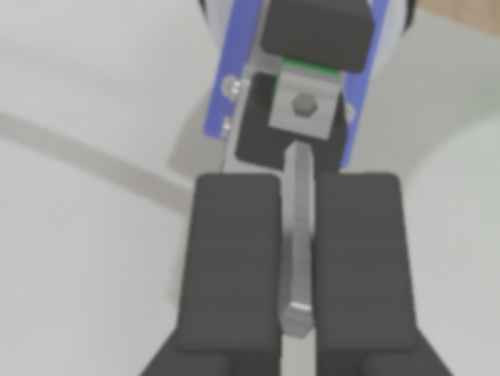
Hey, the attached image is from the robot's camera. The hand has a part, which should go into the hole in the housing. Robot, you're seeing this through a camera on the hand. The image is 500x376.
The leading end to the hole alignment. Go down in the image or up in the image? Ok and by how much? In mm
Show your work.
Leading end at (299, 153), hole at (304, 105)
Gap along the axis ≈ 17.4 mm
Pushed straight in, it lands at (300, 123)
Its miss has a component of 18.3 px down in the image
Scale that way ≈ 6.07 px/mm
Offset = 18.3 / 6.07 = 3.0 mm
=> up, 3.0 mm
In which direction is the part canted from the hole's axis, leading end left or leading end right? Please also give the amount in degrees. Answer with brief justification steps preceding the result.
Leading end at (299, 153)
50 mm back along its center line: (297, 304)
If it were straight, that would be at (295, 286)
The difference has a component of 1.3 px right
At about 9.47 px/mm, that's 1.3 / 9.47 = 0.1 mm
Its back end leans asin(0.1 / 50) = 0° that way
=> 0 degrees
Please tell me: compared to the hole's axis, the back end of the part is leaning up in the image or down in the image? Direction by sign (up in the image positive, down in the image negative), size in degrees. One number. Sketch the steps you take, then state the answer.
Leading end at (299, 153)
50 mm back along its center line: (297, 304)
If it were straight, that would be at (295, 286)
The difference has a component of 18.9 px down in the image
At about 9.24 px/mm, that's 18.9 / 9.24 = 2.0 mm
Its back end leans asin(2.0 / 50) = 2° that way, so its leading end points up in the image
=> -2
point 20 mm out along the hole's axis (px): (304, 138)
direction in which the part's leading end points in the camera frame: [0.01, -0.11, 0.99]
